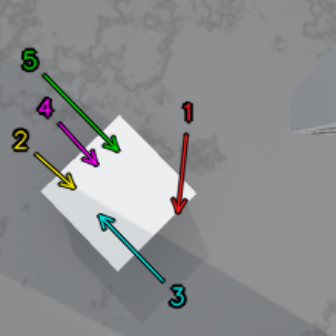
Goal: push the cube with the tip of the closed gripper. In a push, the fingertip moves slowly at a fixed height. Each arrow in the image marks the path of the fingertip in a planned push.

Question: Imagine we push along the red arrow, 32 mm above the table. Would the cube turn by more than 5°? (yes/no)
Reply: yes
